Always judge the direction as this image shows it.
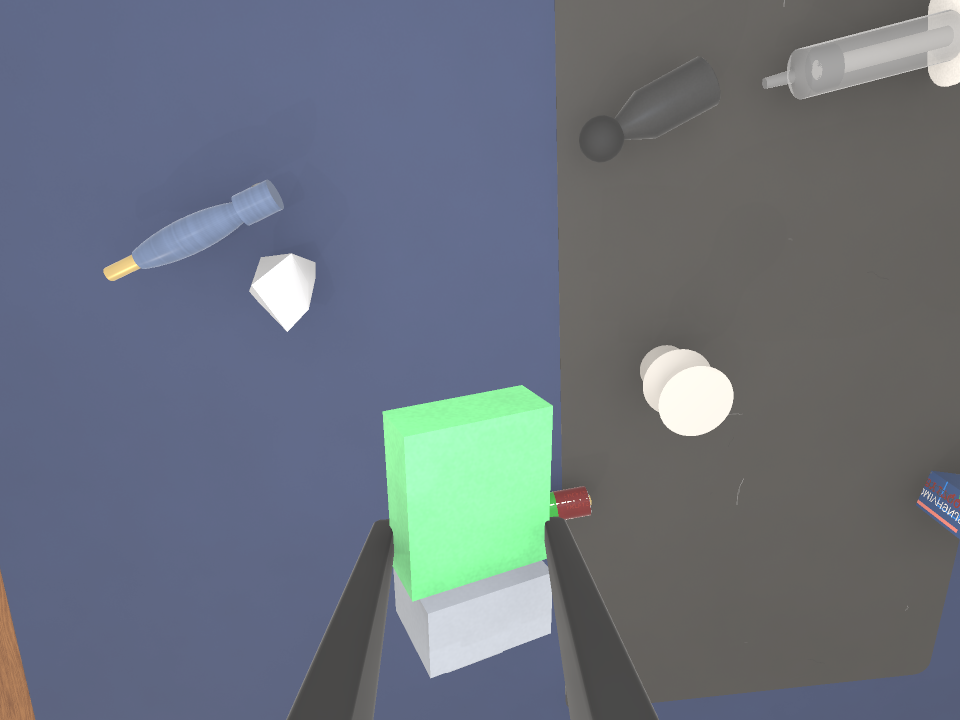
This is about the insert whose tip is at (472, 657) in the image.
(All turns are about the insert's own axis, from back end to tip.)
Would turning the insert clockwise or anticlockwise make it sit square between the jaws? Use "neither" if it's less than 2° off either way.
Clockwise
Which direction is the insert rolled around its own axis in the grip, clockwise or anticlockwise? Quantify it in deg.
24° anticlockwise
